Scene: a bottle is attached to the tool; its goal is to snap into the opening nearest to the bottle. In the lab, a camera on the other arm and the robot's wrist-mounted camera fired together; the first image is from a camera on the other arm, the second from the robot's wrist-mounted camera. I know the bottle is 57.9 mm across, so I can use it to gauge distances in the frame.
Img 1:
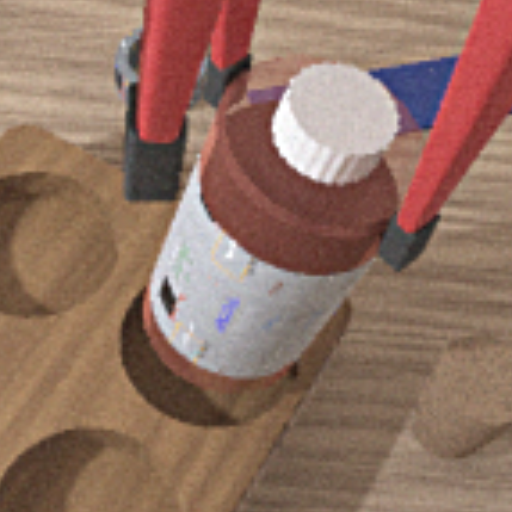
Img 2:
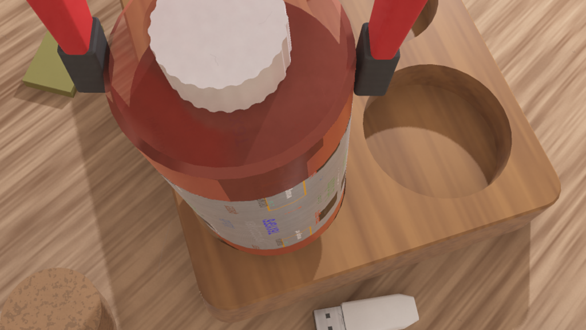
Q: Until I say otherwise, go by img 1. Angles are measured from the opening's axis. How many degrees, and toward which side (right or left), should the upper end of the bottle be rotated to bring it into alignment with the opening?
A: 9.2° to the left
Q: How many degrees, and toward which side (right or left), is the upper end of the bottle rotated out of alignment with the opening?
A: 9.2° to the right
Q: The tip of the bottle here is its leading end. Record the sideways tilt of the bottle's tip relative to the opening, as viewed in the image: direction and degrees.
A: Left, 9.2°
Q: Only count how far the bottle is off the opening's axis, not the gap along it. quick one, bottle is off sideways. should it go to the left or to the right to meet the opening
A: to the left
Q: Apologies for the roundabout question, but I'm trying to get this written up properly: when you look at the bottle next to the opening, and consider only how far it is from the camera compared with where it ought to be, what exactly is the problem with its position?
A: It's too far from the camera
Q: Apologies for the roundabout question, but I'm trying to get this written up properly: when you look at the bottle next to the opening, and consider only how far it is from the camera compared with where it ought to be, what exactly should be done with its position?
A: Move it closer to the camera
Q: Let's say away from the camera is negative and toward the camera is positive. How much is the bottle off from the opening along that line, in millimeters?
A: -5.6 mm
